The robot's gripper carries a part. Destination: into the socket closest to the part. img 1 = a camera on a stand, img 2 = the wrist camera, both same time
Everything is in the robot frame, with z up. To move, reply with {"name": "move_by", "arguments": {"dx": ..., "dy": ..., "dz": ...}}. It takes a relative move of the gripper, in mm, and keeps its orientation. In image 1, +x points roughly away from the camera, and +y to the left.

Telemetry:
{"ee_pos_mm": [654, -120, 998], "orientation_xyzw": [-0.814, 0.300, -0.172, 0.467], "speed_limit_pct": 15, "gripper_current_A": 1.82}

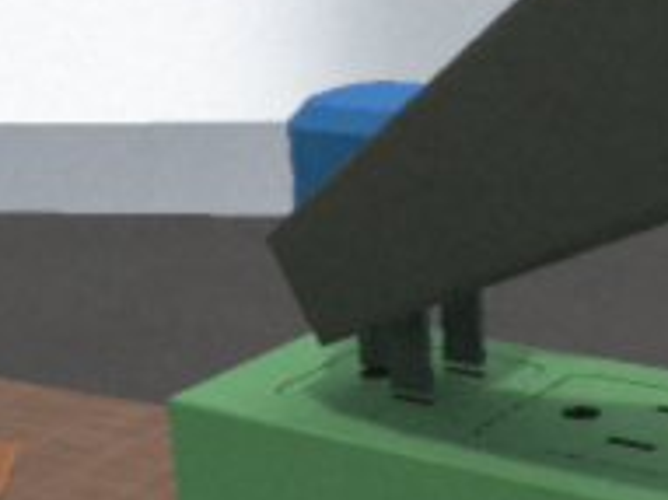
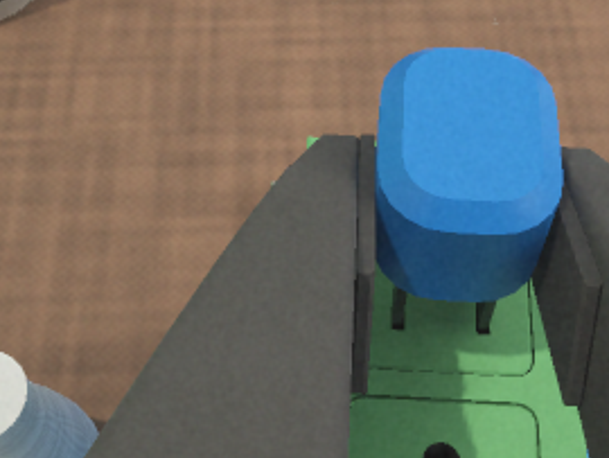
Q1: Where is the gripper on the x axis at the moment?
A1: 654

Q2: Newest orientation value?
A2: [-0.814, 0.300, -0.172, 0.467]

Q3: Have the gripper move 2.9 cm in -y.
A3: {"name": "move_by", "arguments": {"dx": 0, "dy": -29, "dz": 0}}
